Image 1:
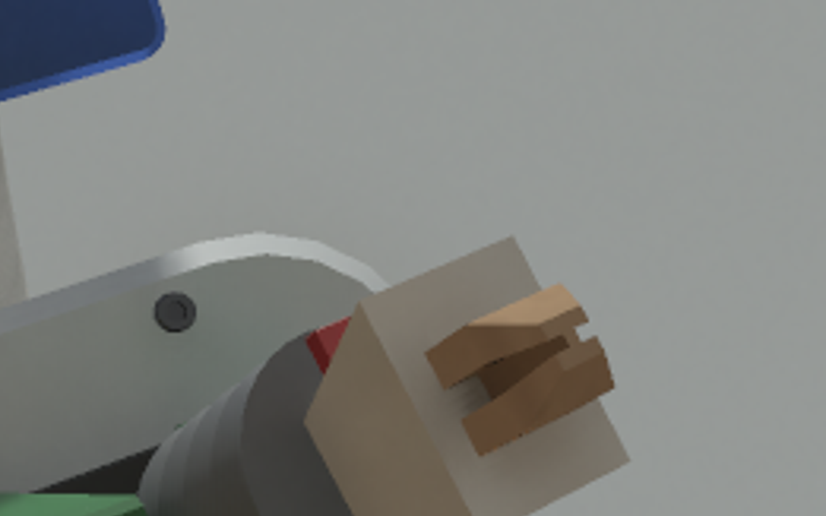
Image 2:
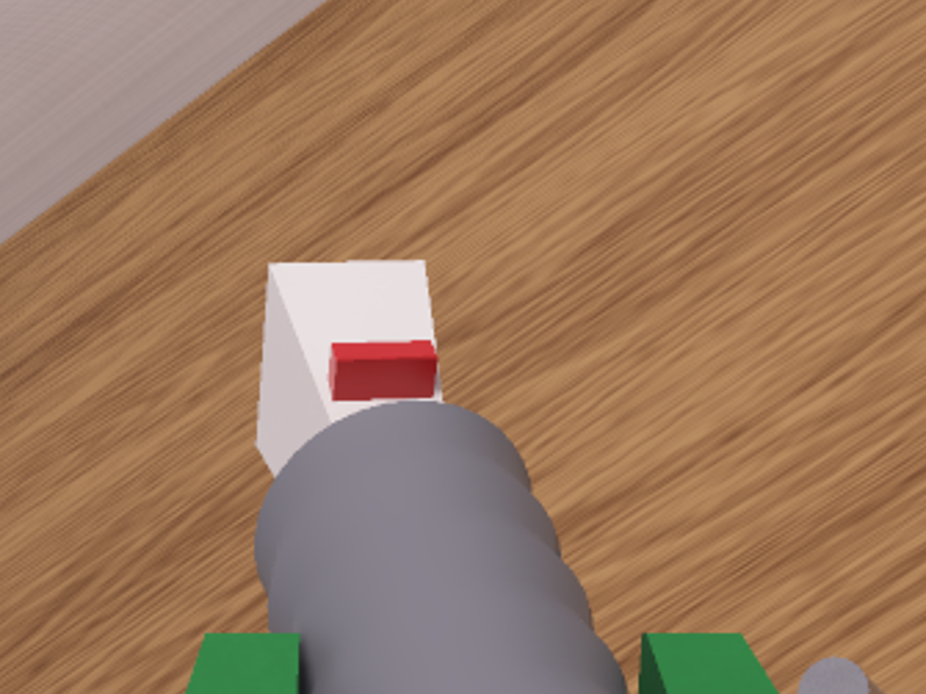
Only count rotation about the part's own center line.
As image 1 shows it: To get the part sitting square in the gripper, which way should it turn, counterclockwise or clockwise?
clockwise
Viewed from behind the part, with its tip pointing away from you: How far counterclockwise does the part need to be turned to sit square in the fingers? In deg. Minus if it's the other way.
4.7
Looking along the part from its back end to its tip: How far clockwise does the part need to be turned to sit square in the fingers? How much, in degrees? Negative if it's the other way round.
-4.7
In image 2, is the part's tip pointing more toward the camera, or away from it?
away
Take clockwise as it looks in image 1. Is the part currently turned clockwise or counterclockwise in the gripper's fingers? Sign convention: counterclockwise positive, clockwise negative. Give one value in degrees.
4.7
